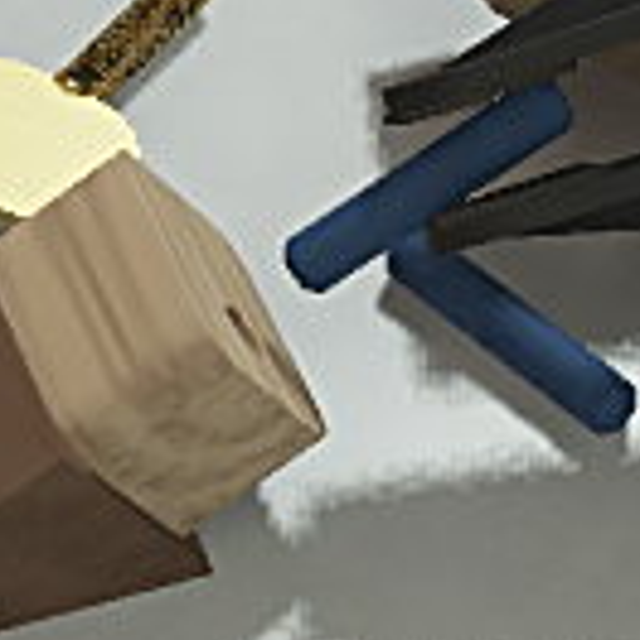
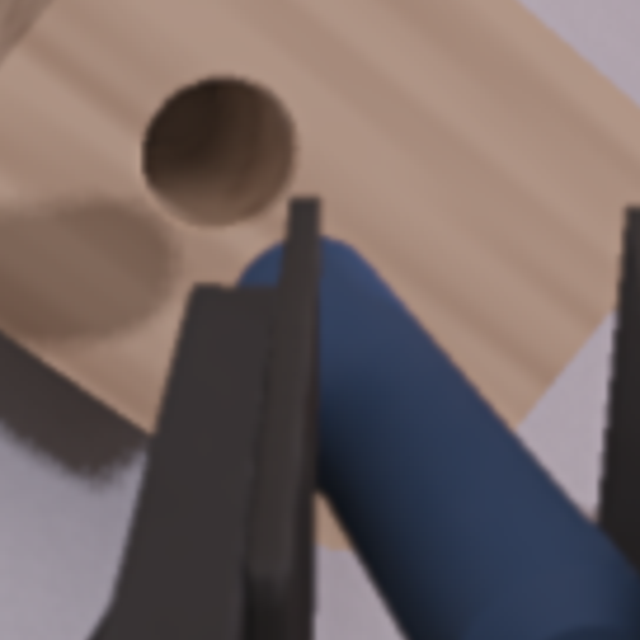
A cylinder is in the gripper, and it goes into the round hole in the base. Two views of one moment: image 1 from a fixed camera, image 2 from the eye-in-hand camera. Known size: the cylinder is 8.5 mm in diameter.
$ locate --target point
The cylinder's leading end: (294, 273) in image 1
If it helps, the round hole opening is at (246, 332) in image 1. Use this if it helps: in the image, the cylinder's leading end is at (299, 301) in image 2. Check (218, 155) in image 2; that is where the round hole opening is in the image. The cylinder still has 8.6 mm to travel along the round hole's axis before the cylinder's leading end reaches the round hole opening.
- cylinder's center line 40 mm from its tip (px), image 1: (548, 104)
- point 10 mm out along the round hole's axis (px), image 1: (308, 288)
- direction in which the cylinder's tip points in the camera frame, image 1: [-0.82, 0.56, 0.14]
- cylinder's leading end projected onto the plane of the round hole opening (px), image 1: (242, 310)
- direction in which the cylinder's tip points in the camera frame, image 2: [-0.25, -0.23, 0.94]
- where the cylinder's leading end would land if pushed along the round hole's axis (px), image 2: (261, 254)
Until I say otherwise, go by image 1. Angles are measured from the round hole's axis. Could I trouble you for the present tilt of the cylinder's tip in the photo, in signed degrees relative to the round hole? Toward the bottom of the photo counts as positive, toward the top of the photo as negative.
-1.8°
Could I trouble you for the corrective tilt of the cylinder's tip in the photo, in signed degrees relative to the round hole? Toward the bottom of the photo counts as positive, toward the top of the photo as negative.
+1.8°
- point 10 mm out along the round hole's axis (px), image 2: (260, 202)
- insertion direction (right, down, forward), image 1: [-0.80, 0.58, 0.14]
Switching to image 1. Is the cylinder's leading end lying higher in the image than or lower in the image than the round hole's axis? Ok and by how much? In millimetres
higher, 2.7 mm
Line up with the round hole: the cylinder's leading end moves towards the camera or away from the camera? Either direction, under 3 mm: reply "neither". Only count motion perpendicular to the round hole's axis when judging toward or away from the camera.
towards
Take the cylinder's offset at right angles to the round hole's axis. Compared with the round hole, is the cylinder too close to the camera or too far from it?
Too far
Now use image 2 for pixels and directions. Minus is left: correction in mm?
-2.5 mm
